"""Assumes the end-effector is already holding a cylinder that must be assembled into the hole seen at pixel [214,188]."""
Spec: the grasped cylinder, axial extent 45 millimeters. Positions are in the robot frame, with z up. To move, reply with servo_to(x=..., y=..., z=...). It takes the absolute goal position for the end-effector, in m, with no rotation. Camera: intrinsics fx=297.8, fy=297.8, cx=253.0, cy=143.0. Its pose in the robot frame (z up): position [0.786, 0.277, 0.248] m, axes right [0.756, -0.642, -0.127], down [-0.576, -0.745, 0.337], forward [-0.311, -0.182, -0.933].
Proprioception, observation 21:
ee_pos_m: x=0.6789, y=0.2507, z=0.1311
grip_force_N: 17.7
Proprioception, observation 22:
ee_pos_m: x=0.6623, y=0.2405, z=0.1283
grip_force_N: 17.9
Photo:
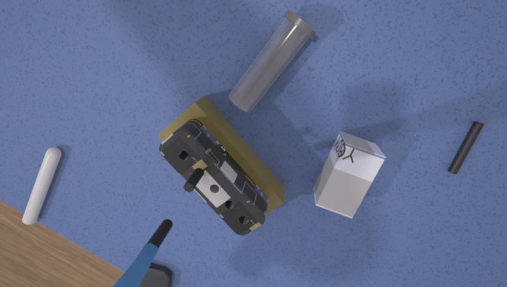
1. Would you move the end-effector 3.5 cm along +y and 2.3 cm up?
servo_to(x=0.6623, y=0.2755, z=0.1513)

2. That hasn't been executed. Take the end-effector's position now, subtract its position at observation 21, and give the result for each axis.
x=-0.0166, y=-0.0102, z=-0.0028

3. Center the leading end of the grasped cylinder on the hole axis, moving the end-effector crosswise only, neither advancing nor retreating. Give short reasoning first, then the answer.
Now at x=0.6623, y=0.2405, z=0.1283
Move by x=0.0189, y=-0.0094, z=0.0000
x: 0.6623 + 0.0189 = 0.6812
y: 0.2405 - 0.0094 = 0.2311
z: 0.1283 + 0.0000 = 0.1283
Final answer: servo_to(x=0.6812, y=0.2311, z=0.1283)
